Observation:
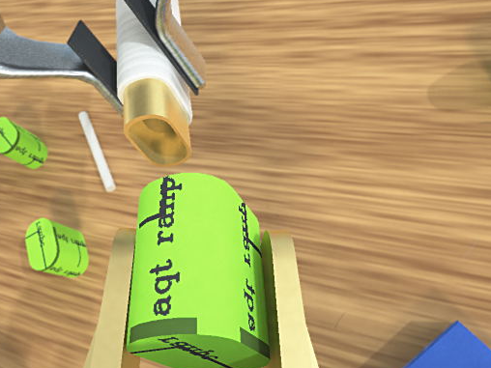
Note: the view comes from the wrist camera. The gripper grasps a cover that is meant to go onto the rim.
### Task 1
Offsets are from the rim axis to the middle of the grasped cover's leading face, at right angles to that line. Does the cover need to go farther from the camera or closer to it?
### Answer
Farther from the camera, by 11.9 mm.
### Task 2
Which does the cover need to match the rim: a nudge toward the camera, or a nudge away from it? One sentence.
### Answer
It needs a nudge away from the camera.
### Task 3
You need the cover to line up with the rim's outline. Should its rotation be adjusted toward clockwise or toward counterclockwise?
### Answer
It should be adjusted toward clockwise.
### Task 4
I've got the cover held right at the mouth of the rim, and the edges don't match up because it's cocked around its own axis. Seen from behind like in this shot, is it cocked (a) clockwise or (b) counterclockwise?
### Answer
b
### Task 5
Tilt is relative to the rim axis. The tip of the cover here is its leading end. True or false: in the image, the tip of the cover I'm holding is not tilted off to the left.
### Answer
True
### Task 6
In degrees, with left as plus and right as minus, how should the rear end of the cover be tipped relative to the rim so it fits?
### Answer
-6°
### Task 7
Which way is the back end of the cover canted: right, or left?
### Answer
It's canted left.
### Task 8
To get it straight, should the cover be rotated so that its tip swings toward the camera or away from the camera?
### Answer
Toward the camera
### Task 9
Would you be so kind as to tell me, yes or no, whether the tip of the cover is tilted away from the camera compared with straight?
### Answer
Yes
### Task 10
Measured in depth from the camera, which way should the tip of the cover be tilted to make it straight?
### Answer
Toward the camera
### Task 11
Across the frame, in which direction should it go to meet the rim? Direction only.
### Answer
left
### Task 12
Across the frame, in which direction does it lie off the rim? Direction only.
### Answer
right
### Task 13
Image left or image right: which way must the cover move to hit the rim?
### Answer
Image left
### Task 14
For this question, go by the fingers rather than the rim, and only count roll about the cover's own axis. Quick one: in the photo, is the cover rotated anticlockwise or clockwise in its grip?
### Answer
It's rotated anticlockwise in its grip.
